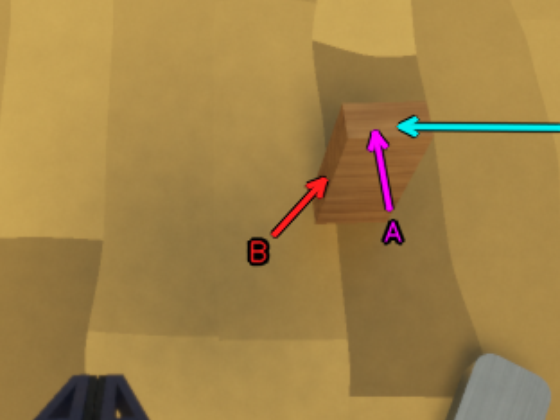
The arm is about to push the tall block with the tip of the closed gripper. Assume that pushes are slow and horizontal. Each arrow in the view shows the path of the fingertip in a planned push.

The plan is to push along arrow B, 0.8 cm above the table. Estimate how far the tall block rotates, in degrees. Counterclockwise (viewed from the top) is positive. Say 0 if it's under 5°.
-23
